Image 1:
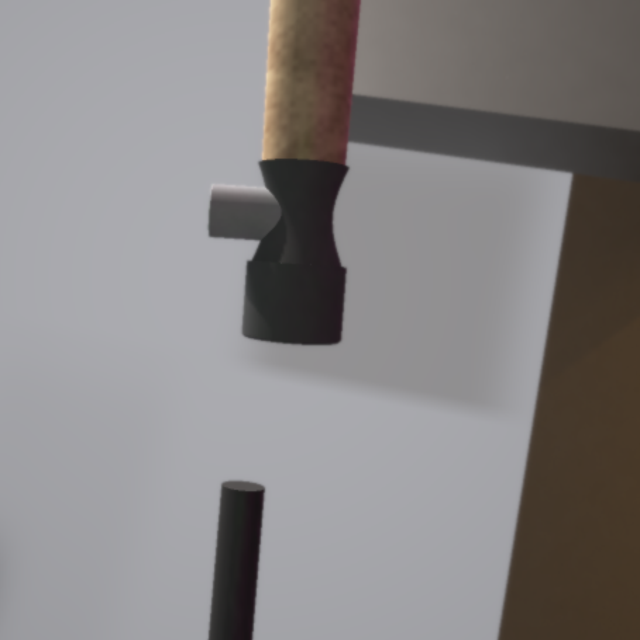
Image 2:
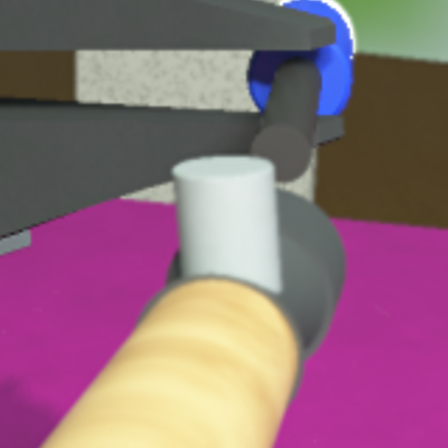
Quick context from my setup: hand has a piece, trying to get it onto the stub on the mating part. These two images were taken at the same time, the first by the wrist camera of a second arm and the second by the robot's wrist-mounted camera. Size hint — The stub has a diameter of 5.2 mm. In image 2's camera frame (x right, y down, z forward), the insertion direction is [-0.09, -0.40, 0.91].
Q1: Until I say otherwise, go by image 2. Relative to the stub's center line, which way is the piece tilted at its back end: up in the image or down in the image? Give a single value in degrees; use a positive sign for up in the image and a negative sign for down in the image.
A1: +1
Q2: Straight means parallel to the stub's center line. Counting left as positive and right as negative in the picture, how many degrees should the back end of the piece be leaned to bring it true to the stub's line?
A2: -5°
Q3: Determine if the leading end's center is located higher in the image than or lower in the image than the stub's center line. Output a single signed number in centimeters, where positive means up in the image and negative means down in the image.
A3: -0.43
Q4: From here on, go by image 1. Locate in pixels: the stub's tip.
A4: (243, 485)
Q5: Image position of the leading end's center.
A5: (291, 338)
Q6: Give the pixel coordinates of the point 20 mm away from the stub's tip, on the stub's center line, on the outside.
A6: (257, 318)
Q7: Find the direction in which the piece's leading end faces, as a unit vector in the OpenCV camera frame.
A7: [-0.07, 1.00, 0.03]
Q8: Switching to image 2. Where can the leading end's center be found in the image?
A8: (268, 262)
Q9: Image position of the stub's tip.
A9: (281, 154)
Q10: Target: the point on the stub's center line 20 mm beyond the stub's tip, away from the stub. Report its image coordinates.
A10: (267, 215)
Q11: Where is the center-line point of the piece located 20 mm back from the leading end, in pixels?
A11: (220, 351)
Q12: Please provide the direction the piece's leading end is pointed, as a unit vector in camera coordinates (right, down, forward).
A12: [0.00, -0.39, 0.92]
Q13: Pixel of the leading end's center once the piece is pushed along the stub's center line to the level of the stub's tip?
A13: (281, 202)
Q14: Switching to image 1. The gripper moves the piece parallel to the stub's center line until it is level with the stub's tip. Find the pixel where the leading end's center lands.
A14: (279, 489)
